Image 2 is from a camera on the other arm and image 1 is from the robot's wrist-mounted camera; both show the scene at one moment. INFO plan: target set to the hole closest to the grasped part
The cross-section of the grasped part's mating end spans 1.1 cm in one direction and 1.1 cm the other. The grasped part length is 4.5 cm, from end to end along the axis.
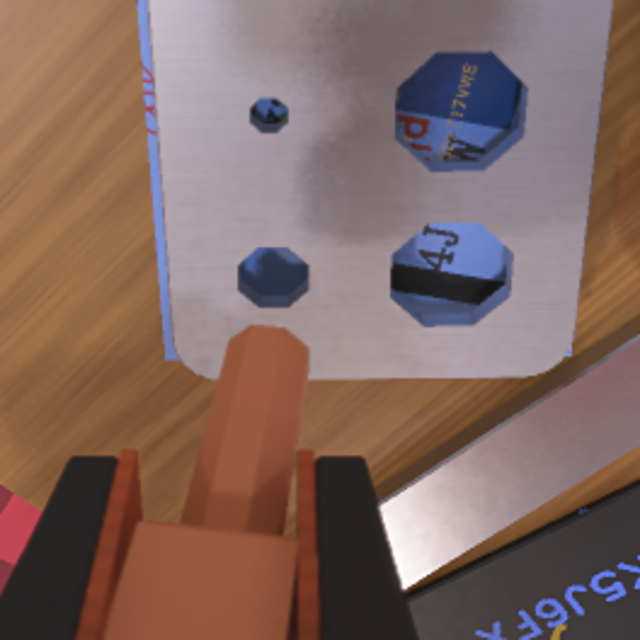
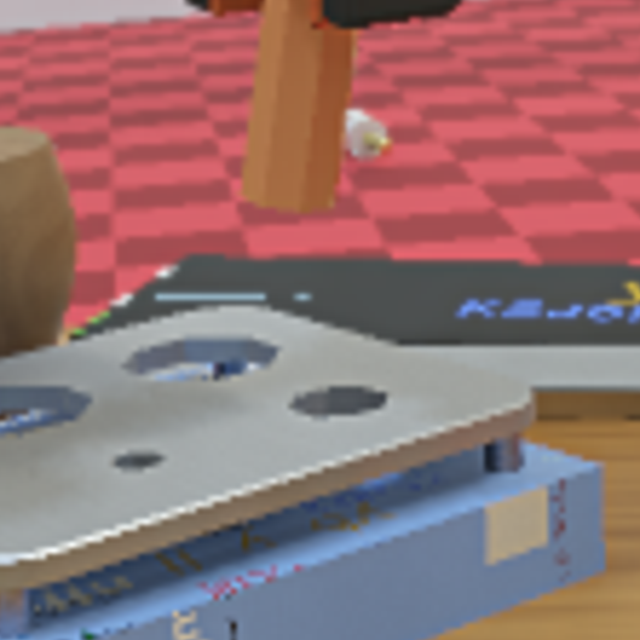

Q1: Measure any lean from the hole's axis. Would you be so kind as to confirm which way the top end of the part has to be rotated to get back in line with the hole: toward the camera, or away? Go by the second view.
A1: Away

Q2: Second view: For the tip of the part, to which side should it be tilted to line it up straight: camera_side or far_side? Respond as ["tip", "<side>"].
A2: ["tip", "camera_side"]

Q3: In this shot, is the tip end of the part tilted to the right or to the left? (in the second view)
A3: It's tilted to the left.

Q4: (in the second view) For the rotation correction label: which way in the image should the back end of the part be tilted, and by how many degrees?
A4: Left, 10°

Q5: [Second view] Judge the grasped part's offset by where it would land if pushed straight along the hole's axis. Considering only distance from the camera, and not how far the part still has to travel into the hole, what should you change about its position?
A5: Move it farther from the camera

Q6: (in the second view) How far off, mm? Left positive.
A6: 4.6 mm
